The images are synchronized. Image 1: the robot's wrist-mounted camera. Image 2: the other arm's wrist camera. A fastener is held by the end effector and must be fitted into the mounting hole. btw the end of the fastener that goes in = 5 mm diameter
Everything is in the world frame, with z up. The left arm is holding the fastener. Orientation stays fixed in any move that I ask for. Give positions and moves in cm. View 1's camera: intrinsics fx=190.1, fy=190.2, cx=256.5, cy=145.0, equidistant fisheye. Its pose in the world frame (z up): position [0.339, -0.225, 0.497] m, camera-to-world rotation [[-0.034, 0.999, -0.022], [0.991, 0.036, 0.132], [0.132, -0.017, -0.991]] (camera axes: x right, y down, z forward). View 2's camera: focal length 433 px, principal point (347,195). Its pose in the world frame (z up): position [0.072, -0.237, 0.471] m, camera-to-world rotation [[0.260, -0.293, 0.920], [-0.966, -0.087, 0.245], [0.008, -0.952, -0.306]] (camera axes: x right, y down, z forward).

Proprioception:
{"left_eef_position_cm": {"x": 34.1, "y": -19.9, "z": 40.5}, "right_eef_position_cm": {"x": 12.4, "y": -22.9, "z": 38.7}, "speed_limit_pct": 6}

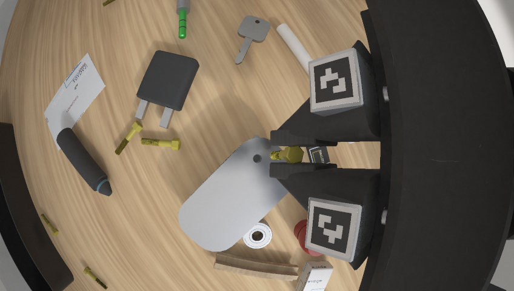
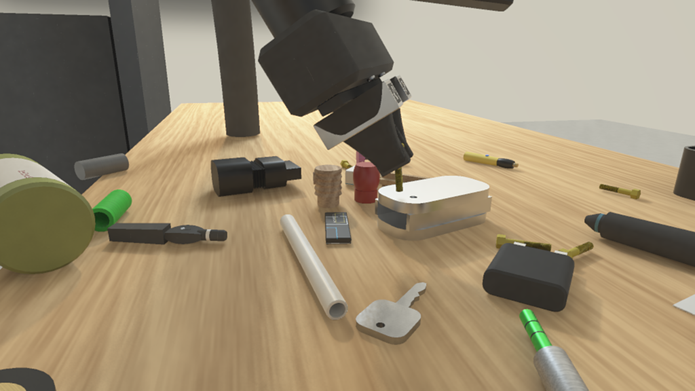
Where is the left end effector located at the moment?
{"x": 34.1, "y": -19.9, "z": 40.5}
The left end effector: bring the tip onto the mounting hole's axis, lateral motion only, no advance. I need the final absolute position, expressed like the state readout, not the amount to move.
{"x": 34.3, "y": -20.8, "z": 40.5}
